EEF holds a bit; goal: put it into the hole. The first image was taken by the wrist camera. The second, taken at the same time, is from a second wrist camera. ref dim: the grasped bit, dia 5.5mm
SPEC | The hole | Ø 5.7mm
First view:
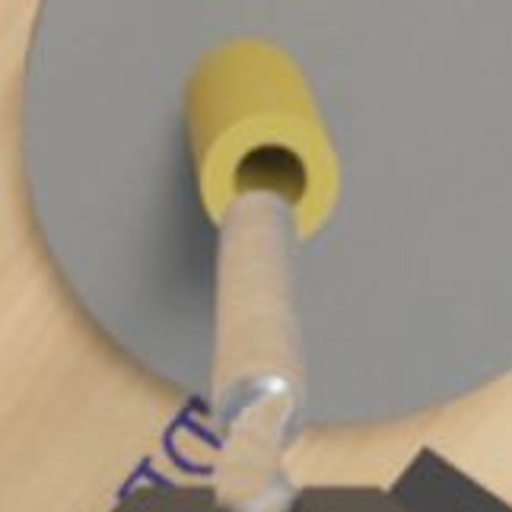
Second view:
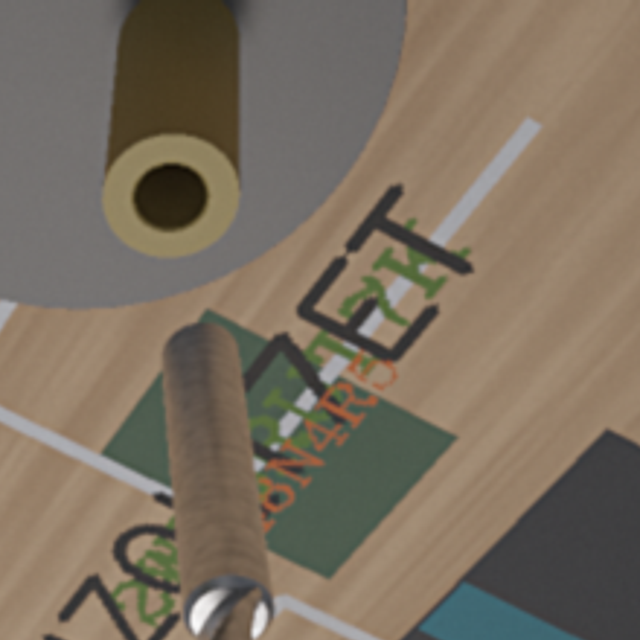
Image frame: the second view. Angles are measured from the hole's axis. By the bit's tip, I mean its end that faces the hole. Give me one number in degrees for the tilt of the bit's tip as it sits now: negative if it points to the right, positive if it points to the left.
+4°
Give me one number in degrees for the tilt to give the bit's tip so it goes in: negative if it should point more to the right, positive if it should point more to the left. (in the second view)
-4°
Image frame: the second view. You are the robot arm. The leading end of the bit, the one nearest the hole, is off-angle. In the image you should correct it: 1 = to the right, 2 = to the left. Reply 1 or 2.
1
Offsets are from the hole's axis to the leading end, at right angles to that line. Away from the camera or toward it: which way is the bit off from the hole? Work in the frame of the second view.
away
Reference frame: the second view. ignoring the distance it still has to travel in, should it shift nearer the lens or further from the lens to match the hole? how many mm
nearer the lens, 1.8 mm
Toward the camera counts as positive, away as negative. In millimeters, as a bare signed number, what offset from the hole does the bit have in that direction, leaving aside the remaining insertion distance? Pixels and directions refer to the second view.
-1.8
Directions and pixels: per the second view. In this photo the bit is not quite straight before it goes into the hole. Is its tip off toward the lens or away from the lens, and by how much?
Away from the lens, 5°
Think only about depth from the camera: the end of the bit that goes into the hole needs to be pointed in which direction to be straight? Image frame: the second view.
Toward the camera
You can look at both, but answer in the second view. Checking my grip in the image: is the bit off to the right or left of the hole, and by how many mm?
Right, 2.6 mm
